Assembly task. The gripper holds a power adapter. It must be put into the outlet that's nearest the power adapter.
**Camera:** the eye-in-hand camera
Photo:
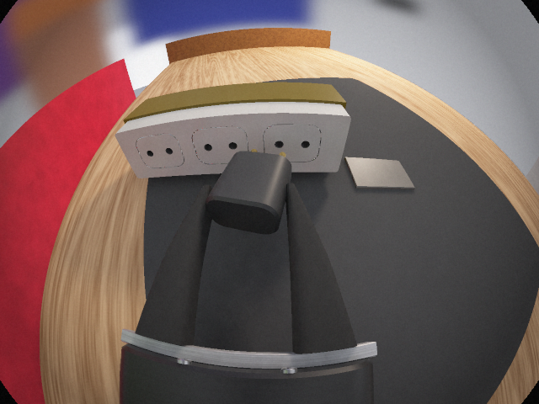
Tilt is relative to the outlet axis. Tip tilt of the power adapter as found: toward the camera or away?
As found, the tip is tilted 4.1° away from the camera.
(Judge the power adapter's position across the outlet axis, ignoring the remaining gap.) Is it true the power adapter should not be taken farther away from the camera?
No
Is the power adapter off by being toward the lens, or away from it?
Toward the lens, 4 mm.
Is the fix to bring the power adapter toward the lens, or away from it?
Away from the lens, 4 mm.
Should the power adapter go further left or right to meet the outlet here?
right
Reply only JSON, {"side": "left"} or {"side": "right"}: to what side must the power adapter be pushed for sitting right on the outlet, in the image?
{"side": "right"}
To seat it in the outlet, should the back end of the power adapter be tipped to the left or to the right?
right
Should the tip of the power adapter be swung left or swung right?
It should be swung left.
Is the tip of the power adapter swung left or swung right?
It's swung right.
